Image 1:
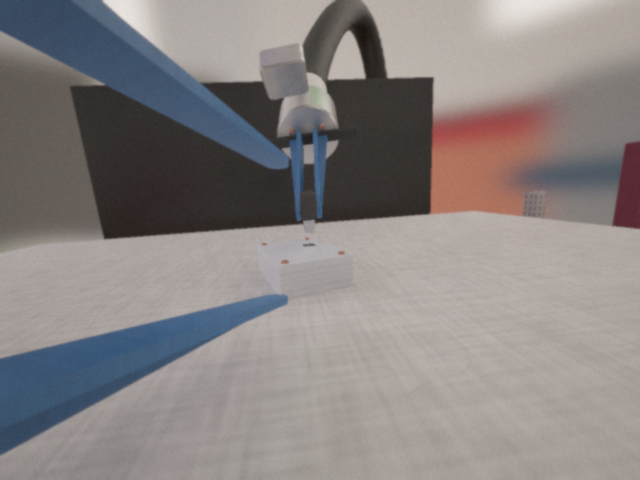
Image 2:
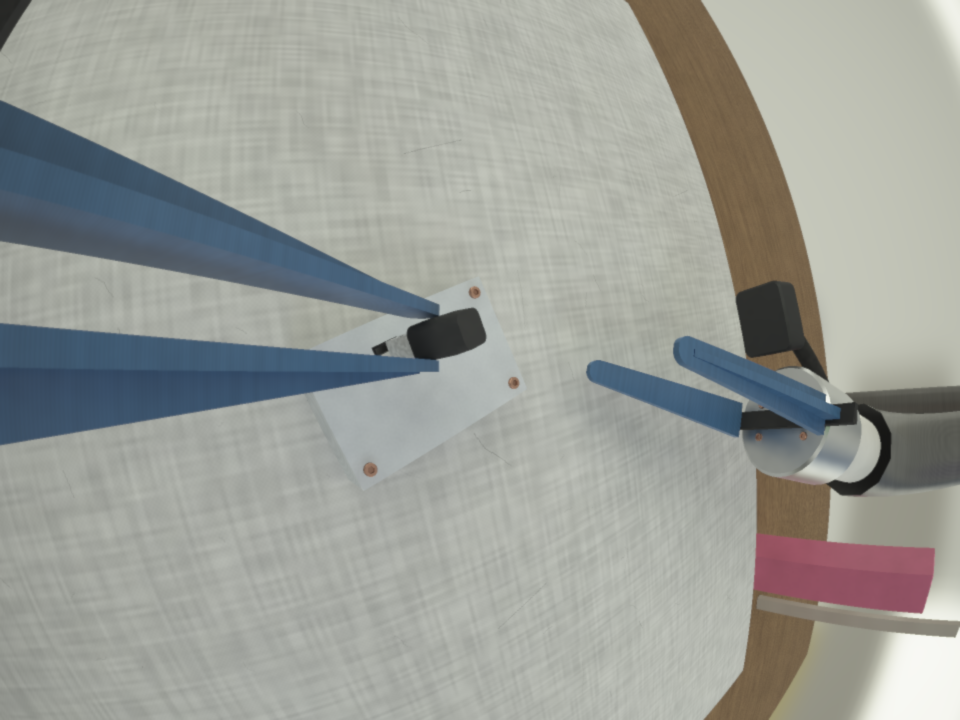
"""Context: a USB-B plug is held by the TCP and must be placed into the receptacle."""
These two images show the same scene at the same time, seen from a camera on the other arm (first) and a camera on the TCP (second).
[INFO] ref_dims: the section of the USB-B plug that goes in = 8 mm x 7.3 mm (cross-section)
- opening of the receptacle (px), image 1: [308, 245]
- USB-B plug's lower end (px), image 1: [308, 230]
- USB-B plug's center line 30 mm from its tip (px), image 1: [308, 196]
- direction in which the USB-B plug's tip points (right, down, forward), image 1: [0.01, 0.86, 0.51]
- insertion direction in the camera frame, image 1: [0.06, 0.98, 0.20]
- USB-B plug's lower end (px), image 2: [397, 348]
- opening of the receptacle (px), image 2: [389, 354]
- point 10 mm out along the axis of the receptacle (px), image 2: [399, 351]
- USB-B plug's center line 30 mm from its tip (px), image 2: [465, 329]
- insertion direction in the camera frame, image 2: [-0.52, 0.10, 0.85]
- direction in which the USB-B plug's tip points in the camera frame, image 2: [-0.76, 0.15, 0.63]
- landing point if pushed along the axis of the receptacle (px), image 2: [386, 352]
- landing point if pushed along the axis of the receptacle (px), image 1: [309, 244]
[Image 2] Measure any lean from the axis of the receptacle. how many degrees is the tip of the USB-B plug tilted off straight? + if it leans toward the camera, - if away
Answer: +19°
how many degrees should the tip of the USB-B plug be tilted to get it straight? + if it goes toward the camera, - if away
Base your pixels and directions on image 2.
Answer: -19°
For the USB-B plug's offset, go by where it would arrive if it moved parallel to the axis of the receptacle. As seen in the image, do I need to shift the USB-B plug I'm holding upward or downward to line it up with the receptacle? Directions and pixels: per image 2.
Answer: downward
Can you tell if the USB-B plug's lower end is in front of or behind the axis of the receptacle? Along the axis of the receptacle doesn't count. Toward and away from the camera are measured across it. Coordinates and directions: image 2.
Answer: in front
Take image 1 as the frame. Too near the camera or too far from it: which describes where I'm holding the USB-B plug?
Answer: Too far from it.
